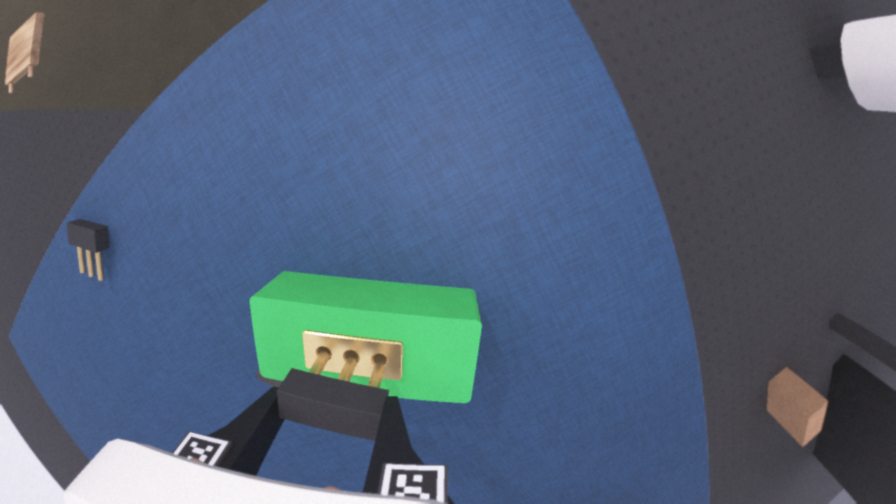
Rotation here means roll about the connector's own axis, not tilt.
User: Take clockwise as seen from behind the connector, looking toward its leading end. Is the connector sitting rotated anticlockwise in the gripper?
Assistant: no
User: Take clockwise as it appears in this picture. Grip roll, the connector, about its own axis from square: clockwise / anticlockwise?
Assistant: clockwise
